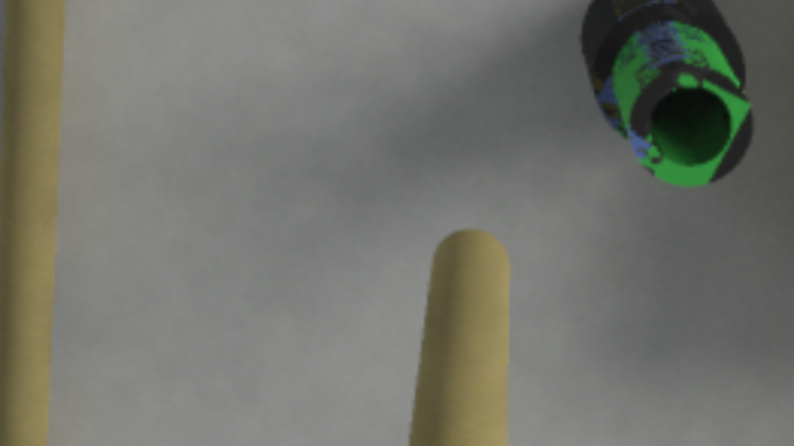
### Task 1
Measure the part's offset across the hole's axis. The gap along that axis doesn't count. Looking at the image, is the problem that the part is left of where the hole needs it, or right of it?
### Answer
It's left of it.
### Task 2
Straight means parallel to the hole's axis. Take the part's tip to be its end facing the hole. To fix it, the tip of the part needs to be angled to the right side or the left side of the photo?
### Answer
It needs to be angled to the left side.
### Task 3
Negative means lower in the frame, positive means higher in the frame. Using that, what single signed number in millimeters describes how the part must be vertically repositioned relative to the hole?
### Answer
+3.9 mm
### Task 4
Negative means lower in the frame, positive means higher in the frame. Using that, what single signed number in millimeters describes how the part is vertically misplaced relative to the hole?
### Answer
-3.9 mm
